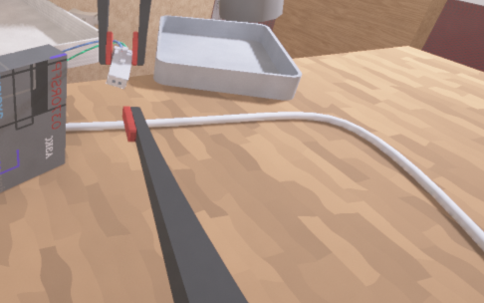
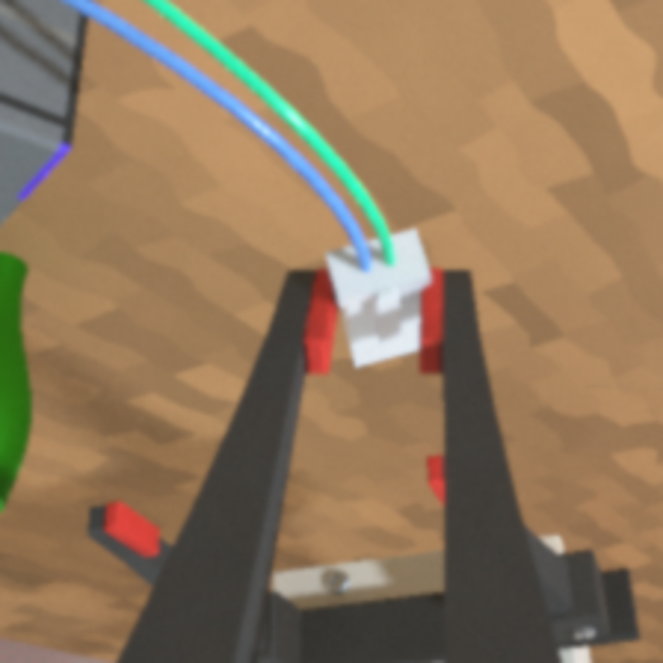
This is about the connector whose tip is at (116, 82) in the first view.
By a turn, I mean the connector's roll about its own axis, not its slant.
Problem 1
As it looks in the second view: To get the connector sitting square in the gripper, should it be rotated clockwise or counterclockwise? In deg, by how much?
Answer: clockwise, 17 degrees

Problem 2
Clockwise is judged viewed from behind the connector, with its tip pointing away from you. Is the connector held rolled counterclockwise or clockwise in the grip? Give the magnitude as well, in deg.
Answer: counterclockwise, 17 degrees
